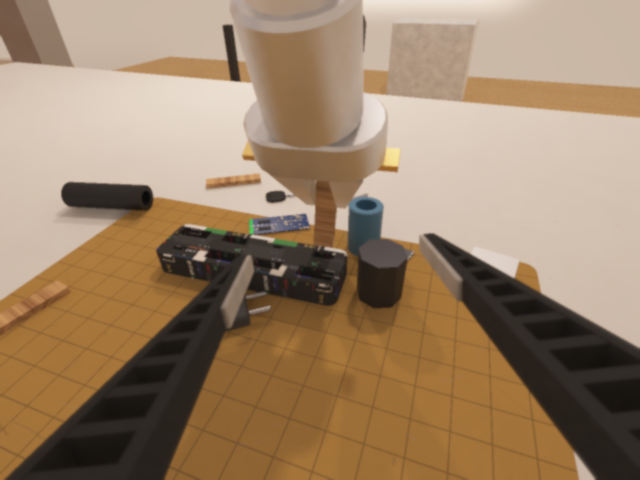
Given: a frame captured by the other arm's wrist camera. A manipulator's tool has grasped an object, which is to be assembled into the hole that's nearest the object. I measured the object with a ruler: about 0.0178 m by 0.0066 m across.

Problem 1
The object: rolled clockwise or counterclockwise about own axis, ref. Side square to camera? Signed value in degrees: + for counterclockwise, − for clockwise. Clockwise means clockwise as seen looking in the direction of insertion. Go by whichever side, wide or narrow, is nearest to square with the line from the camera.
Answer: -10

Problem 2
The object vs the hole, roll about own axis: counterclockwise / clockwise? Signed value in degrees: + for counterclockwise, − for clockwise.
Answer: 4

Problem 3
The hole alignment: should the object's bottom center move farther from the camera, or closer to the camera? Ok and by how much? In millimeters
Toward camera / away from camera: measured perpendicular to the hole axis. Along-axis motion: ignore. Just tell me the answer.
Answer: 1.1 mm closer

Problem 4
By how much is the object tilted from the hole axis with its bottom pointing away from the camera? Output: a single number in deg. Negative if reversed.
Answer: 1

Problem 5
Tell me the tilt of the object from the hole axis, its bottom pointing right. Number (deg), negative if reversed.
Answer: -4

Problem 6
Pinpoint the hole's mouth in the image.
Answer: (323, 254)

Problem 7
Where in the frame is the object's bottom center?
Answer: (323, 244)

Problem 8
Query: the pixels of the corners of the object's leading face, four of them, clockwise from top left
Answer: (315, 240), (333, 244), (332, 248), (313, 244)

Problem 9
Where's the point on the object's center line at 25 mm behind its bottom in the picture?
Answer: (325, 221)

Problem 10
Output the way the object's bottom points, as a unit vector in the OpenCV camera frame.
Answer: [-0.05, 0.79, 0.61]

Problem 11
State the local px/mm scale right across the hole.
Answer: 1.1

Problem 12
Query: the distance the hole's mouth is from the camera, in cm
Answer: 33.4 cm

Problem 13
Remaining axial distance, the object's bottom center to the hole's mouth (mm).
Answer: 11.0 mm

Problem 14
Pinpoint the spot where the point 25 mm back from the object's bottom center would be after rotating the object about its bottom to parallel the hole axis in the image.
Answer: (323, 221)

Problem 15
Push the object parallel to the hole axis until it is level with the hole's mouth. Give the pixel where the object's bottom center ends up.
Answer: (323, 254)
